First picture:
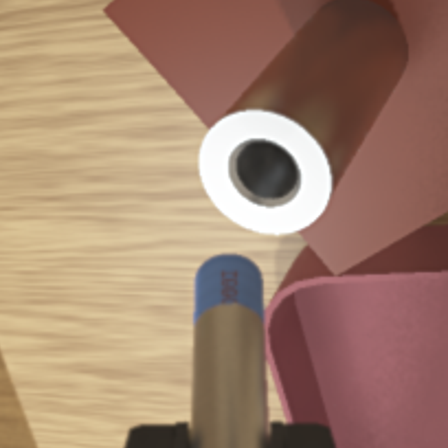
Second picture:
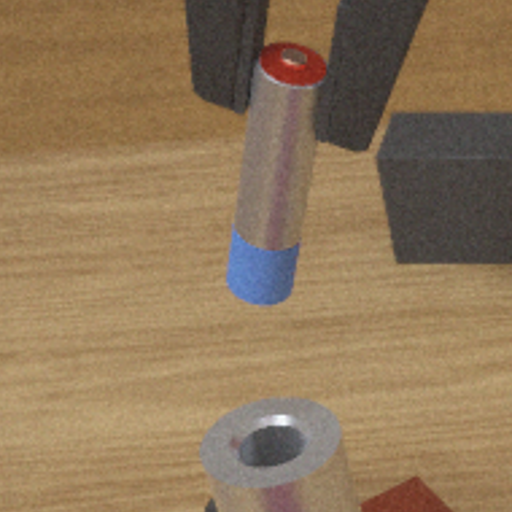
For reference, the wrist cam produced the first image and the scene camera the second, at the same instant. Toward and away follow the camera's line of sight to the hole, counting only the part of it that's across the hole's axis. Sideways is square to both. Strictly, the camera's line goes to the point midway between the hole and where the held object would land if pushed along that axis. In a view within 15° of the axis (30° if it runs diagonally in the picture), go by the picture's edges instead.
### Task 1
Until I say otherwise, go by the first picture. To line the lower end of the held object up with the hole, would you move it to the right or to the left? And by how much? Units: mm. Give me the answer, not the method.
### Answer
left, 5 mm
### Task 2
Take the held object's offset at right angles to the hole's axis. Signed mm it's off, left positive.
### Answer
-5 mm
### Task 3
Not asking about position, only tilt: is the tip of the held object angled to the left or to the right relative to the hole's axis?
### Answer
left
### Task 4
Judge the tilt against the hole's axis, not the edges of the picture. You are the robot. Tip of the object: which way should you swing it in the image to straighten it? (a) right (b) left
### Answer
a
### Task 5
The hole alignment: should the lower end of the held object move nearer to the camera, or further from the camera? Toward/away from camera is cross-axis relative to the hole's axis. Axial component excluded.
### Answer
further
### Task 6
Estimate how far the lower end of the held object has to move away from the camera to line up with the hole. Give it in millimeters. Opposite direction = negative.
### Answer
3
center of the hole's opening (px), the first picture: (264, 173)
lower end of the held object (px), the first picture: (228, 278)
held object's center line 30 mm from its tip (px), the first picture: (229, 417)
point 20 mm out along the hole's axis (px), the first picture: (225, 227)
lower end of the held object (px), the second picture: (259, 284)
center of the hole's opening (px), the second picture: (270, 441)
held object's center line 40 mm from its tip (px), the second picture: (289, 85)
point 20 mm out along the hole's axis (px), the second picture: (244, 351)
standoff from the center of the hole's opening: 34 mm
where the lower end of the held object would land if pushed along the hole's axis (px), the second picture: (302, 442)
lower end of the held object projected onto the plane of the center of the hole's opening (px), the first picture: (294, 179)
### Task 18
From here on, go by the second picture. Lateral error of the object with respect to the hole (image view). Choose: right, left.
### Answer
Right
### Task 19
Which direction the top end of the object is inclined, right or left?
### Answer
It is inclined to the right.
